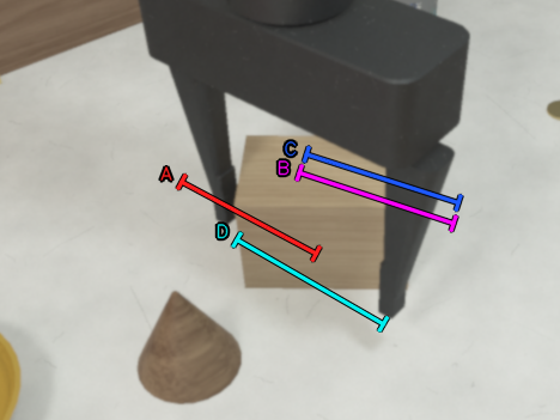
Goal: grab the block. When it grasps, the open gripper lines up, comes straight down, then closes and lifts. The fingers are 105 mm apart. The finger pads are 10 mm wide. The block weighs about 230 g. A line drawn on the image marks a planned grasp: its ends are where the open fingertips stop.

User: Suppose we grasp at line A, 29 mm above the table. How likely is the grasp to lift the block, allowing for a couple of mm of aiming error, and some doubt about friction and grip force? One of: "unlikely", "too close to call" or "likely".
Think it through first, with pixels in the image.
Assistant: Open fingertips: (181, 181) and (316, 253)
Way in: a finger hits the block at (333, 207).
Answer: unlikely
